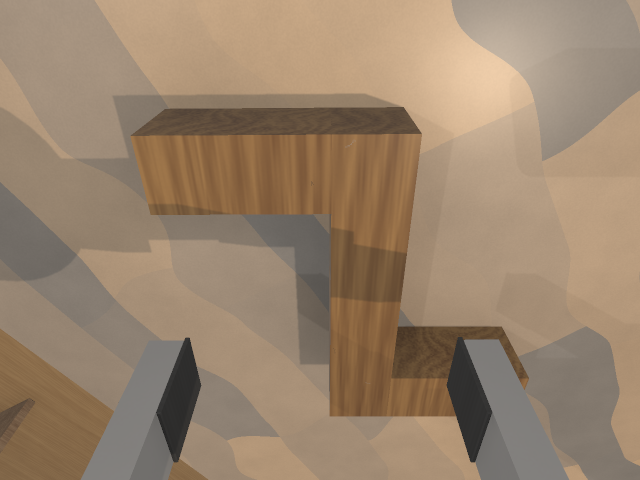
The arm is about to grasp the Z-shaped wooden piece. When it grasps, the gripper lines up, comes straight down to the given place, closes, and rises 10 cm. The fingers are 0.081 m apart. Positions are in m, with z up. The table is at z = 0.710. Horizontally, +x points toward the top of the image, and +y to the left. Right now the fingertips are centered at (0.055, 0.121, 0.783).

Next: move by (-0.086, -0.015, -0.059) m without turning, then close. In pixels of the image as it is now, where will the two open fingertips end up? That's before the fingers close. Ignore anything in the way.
(275, 387) and (422, 386)

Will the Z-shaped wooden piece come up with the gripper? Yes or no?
No

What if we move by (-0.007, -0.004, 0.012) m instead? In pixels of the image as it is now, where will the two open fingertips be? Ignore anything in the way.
(202, 408) and (471, 407)

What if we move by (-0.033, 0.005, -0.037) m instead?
(219, 348) and (405, 348)

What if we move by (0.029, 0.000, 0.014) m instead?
(163, 325) and (486, 324)
